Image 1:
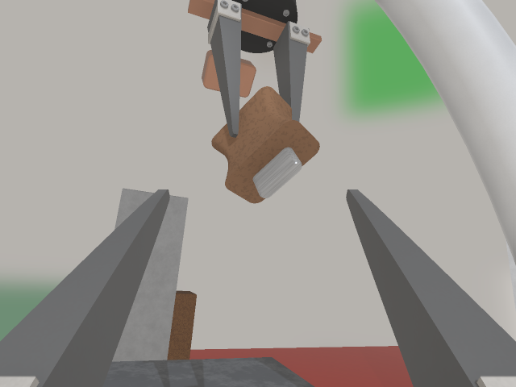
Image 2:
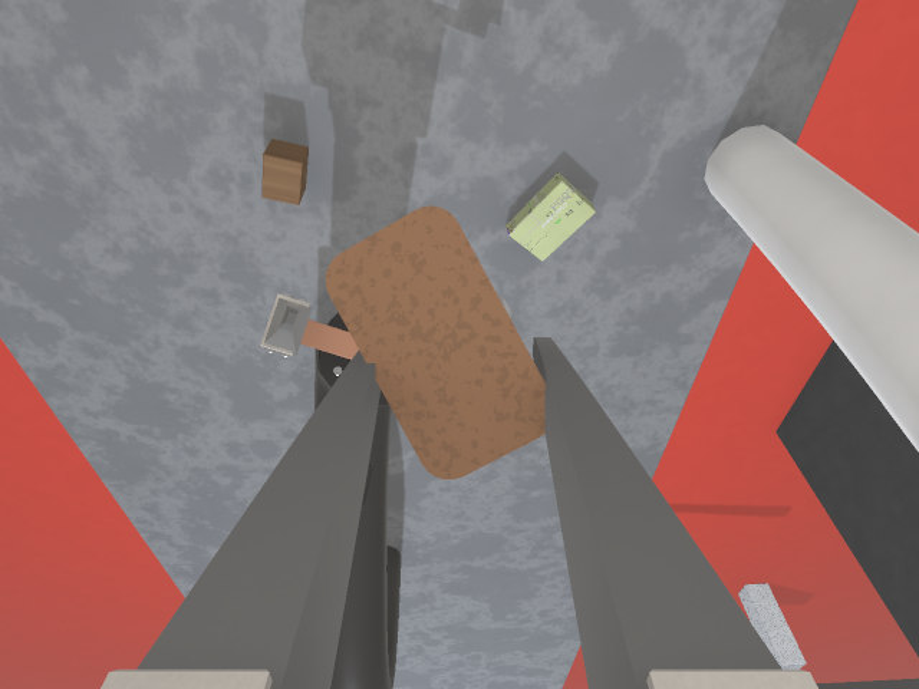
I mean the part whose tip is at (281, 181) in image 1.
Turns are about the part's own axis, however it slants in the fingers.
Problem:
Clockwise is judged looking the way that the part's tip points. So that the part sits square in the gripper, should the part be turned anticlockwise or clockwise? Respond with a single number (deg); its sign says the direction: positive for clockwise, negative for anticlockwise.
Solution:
28.7
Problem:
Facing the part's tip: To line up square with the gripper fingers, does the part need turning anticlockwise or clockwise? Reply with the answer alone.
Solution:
anticlockwise
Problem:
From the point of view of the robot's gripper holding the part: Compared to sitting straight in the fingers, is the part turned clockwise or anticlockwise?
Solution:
anticlockwise
